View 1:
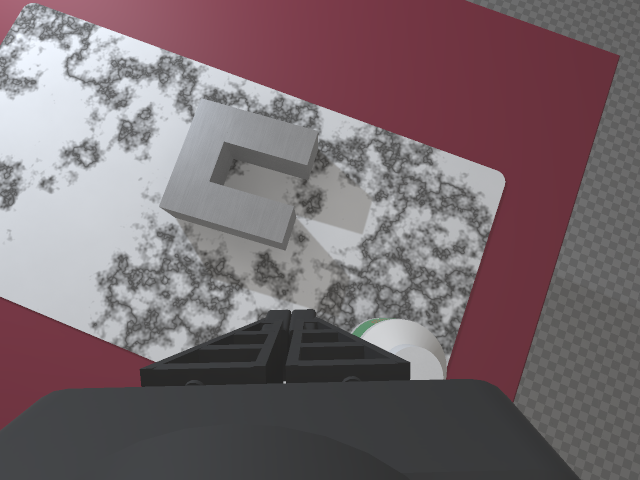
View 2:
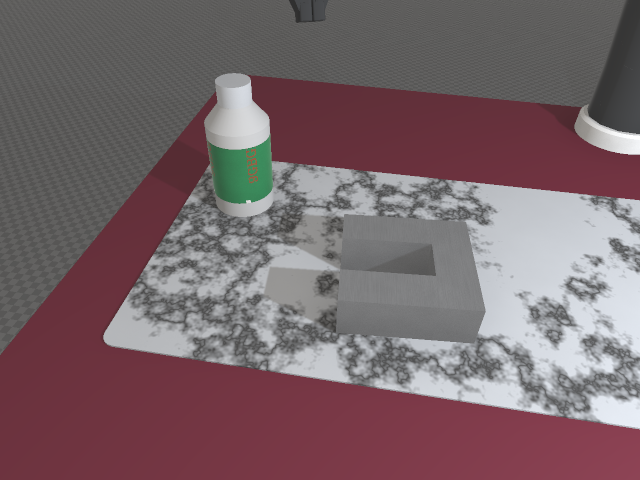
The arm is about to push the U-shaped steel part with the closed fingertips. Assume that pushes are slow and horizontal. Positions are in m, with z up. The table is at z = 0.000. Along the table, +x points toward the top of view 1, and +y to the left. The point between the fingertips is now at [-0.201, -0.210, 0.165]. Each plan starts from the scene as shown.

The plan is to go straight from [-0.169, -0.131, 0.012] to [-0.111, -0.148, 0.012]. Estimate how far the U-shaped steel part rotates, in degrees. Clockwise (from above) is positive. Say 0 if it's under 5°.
0

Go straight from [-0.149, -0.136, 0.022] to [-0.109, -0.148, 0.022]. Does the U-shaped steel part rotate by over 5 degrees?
No.

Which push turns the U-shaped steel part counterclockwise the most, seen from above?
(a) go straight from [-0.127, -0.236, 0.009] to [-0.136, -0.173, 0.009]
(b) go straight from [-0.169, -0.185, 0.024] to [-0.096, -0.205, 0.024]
(b)

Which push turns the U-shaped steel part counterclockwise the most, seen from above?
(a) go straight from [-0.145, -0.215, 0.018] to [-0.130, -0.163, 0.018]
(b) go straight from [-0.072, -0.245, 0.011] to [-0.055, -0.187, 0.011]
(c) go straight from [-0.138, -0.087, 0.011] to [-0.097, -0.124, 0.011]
(b)

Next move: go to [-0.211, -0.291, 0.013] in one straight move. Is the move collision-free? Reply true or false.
false
